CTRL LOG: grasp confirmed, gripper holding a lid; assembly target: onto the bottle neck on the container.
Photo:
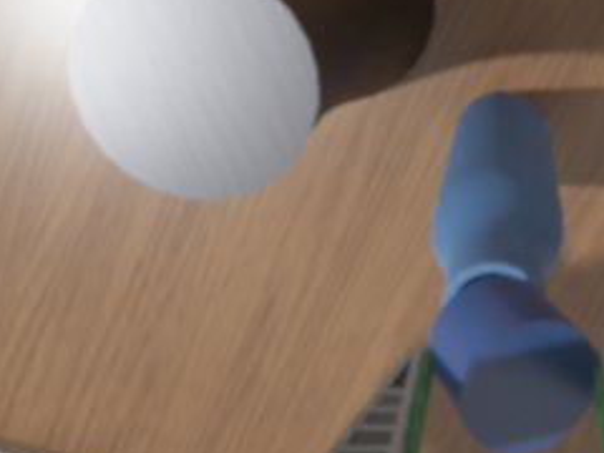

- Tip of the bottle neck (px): x=494, y=311
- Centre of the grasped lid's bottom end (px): x=492, y=337
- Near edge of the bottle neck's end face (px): x=496, y=265
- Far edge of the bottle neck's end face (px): x=491, y=356
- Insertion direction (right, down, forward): [0.00, -0.32, 0.95]
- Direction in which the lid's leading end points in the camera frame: [-0.38, -0.30, 0.88]
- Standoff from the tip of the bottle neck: 16.7 mm

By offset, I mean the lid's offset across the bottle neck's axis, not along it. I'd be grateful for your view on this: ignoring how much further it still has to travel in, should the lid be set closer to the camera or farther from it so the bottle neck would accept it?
farther

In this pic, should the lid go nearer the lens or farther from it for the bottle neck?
Farther

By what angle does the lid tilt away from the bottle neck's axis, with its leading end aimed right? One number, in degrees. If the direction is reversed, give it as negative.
-22
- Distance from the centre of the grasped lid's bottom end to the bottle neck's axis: 3.4 mm
